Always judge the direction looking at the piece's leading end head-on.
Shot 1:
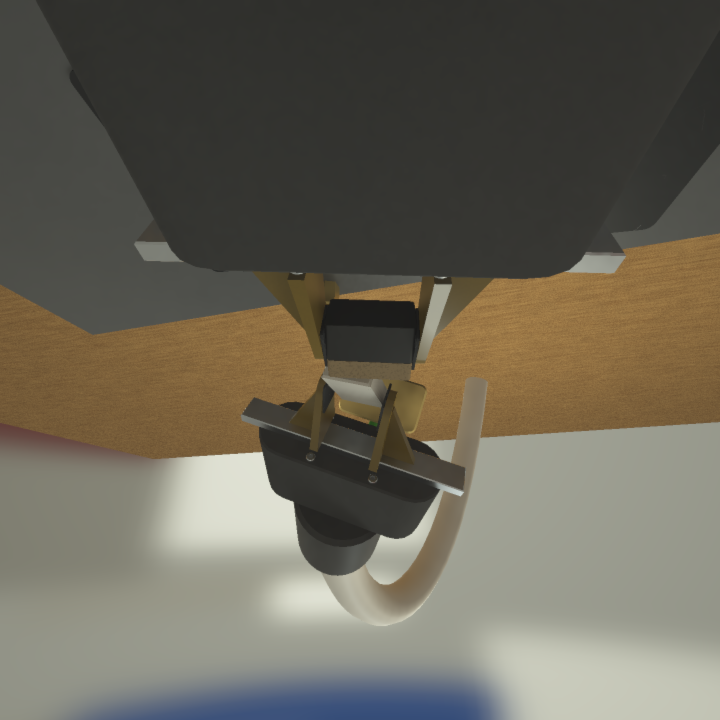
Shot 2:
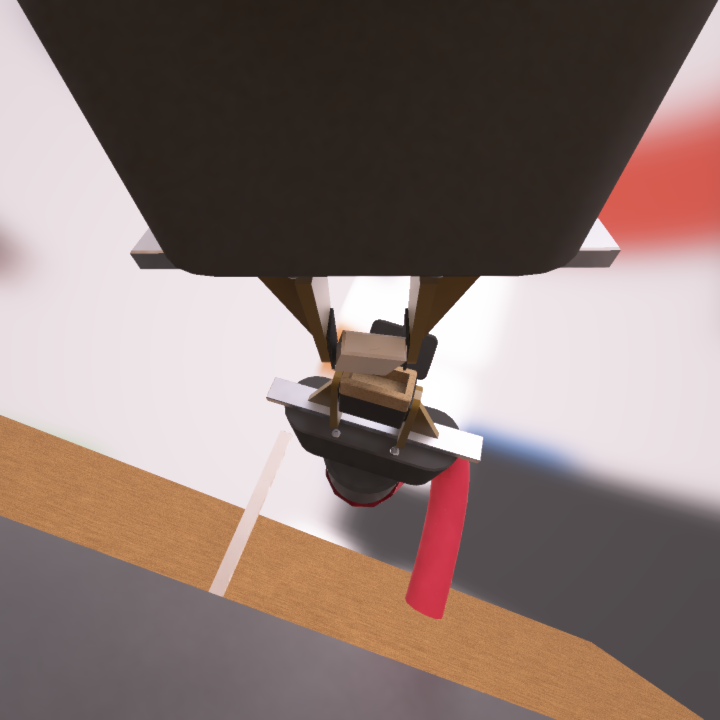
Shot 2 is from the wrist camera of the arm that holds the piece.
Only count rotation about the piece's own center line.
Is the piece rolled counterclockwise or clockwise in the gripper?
Counterclockwise
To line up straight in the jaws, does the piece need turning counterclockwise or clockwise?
Clockwise
